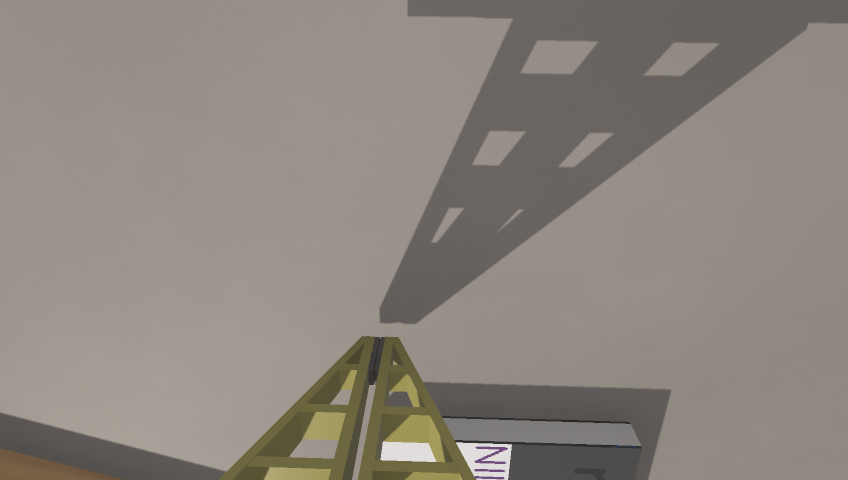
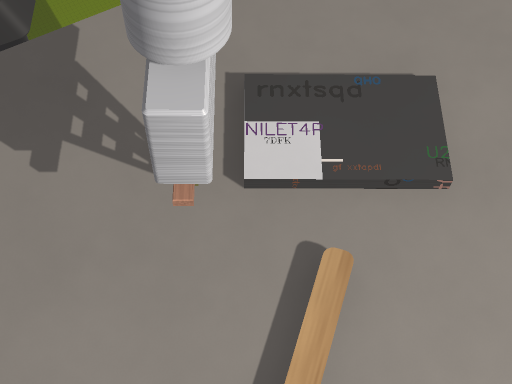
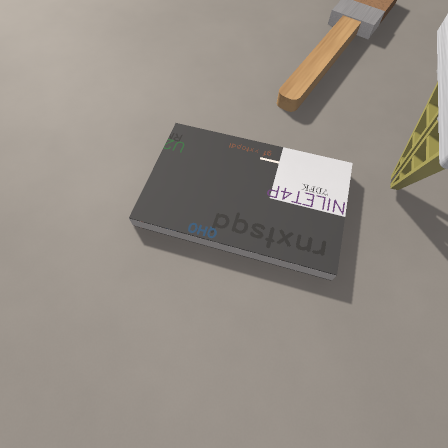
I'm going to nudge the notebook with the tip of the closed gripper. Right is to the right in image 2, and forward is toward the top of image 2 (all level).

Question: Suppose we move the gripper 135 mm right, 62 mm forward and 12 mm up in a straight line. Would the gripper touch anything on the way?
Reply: Yes.
